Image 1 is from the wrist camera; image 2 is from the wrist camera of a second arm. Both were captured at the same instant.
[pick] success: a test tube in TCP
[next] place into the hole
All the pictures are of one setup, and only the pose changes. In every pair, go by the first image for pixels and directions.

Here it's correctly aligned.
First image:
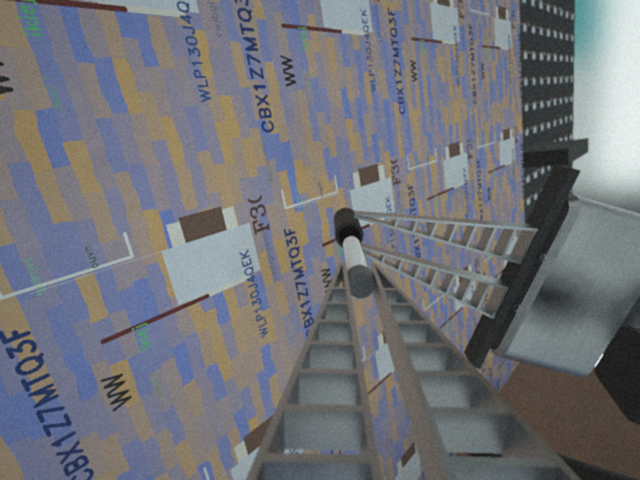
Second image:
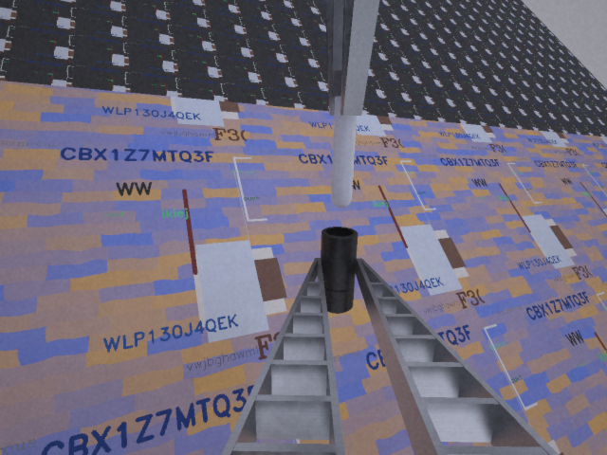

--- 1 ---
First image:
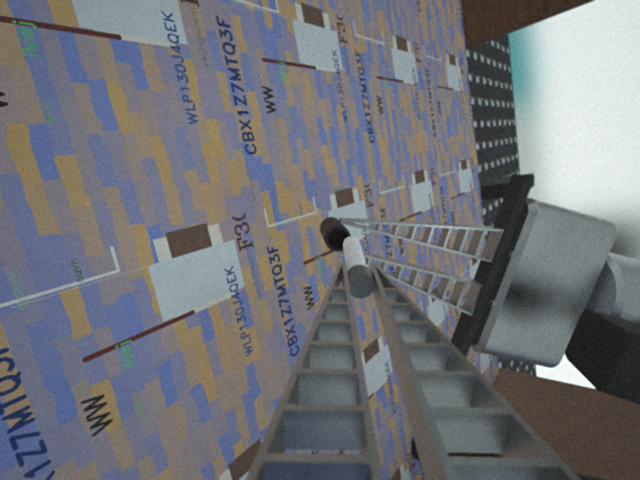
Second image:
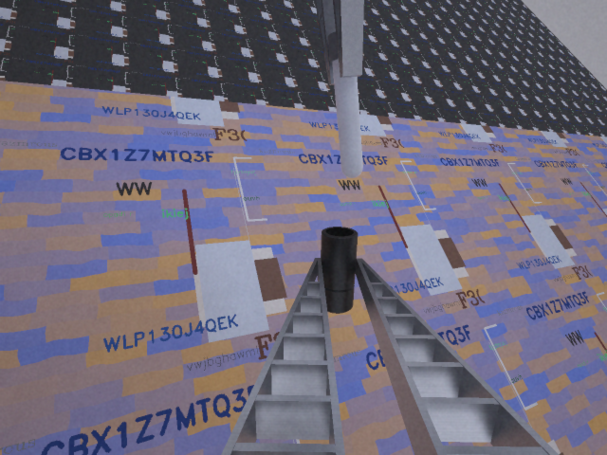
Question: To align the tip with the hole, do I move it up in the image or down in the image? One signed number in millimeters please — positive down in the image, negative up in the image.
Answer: 3.2
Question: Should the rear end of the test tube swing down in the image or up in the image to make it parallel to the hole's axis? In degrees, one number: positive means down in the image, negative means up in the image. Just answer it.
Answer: -6

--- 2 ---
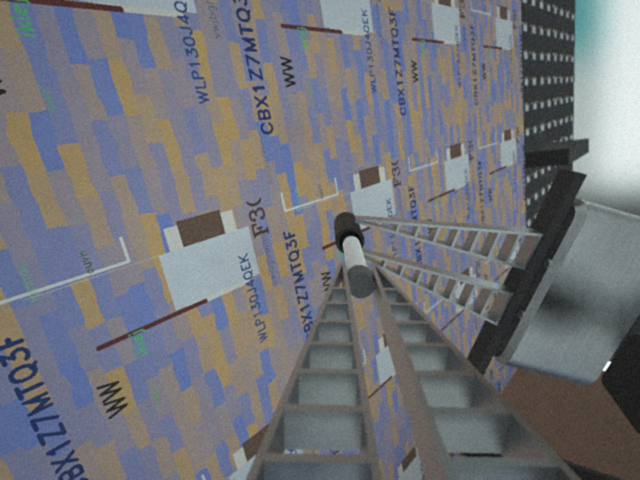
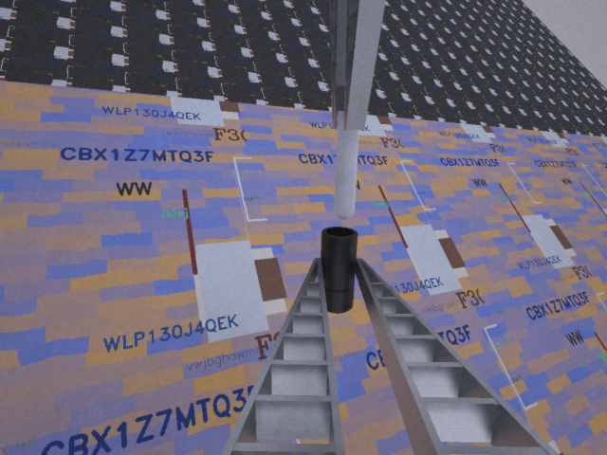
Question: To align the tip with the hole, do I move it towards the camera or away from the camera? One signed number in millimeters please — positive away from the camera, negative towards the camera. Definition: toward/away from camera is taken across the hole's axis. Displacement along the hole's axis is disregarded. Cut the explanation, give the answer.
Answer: 1.6
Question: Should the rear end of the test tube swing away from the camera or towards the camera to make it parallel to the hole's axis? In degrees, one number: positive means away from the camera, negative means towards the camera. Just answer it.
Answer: 0

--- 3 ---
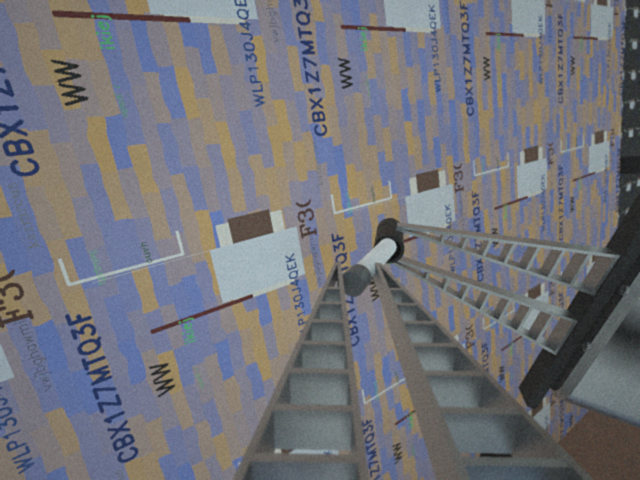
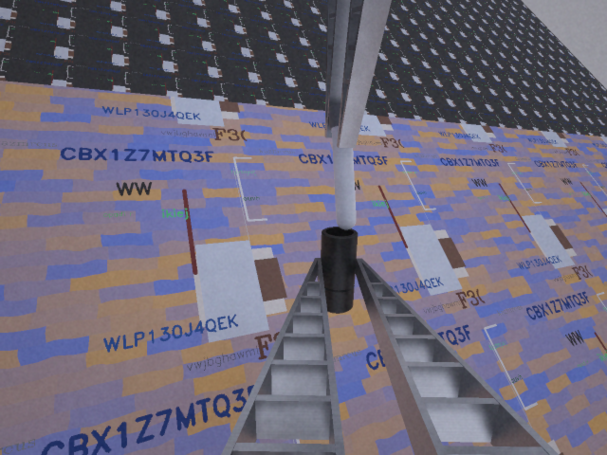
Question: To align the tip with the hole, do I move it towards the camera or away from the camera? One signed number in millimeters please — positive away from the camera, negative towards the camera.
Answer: 3.1

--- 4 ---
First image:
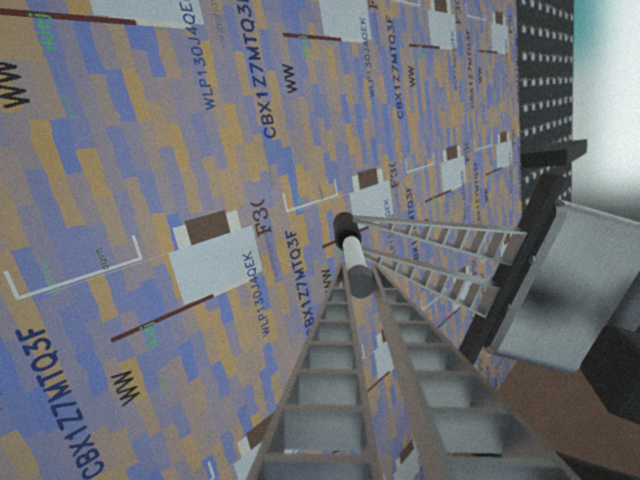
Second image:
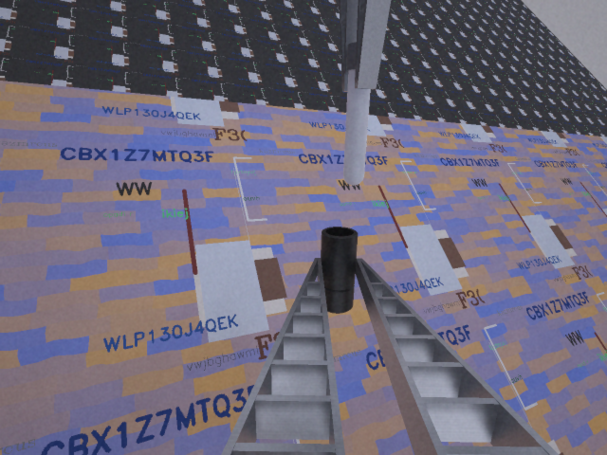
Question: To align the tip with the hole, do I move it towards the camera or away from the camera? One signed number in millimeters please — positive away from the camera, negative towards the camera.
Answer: 5.0
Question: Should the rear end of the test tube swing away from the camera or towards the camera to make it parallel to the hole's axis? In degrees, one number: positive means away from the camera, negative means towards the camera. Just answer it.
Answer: 0
